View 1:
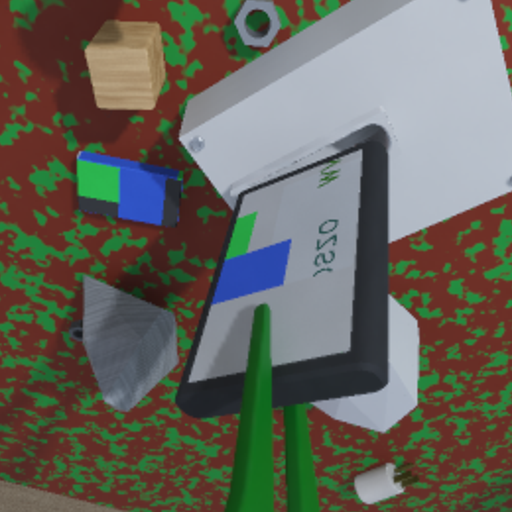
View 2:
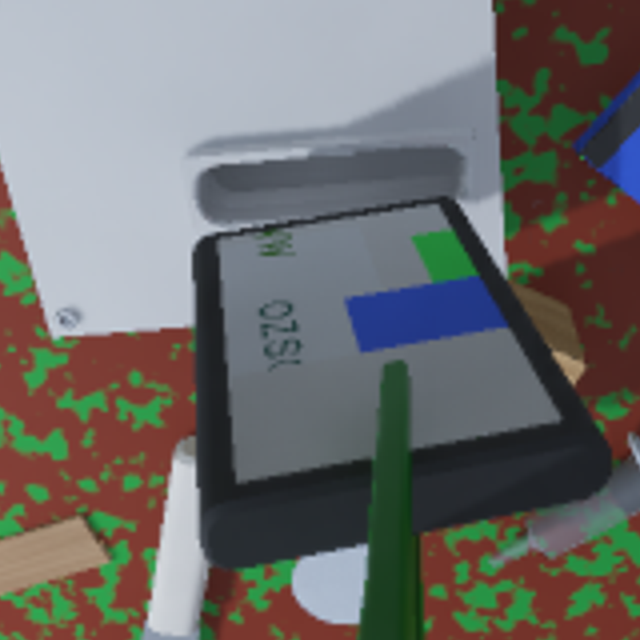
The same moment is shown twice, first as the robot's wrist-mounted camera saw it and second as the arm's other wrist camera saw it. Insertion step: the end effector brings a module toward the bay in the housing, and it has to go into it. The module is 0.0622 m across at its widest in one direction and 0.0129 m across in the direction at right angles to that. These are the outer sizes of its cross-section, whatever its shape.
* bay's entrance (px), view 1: [313, 173]
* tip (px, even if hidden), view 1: [309, 179]
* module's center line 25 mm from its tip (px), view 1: [301, 221]
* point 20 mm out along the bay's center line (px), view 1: [317, 200]
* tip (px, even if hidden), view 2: [329, 238]
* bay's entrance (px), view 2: [331, 186]
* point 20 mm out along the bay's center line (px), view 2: [326, 221]
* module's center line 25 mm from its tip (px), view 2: [345, 287]
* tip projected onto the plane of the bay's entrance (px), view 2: [333, 212]
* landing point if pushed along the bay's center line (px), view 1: [306, 160]
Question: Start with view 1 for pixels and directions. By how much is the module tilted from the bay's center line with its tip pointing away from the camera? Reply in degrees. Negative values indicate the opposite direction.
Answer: -3.6
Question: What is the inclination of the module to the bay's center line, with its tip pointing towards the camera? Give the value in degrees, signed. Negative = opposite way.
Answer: +3.6
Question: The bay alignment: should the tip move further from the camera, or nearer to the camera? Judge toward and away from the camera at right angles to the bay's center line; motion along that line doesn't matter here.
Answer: further
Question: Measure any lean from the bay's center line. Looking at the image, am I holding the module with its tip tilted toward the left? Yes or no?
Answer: No
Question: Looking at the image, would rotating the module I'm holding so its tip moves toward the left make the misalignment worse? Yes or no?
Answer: No
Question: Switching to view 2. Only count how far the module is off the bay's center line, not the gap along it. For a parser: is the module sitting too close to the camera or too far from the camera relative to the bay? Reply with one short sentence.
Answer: It is too far from the camera.
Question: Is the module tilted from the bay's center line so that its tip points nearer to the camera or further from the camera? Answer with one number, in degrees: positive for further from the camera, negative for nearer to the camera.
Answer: +2.7
